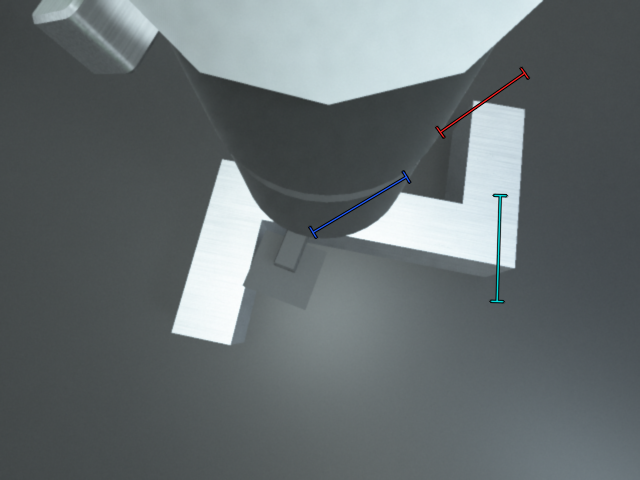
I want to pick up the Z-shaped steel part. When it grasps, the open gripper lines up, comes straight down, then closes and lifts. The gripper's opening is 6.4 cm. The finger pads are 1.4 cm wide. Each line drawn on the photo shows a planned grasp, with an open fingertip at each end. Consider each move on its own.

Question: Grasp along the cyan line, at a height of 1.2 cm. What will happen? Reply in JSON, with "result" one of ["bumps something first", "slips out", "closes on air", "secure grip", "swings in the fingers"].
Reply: {"result": "bumps something first"}

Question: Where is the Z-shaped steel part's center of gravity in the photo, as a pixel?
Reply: (359, 220)

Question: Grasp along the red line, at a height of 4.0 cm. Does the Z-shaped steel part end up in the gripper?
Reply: No.
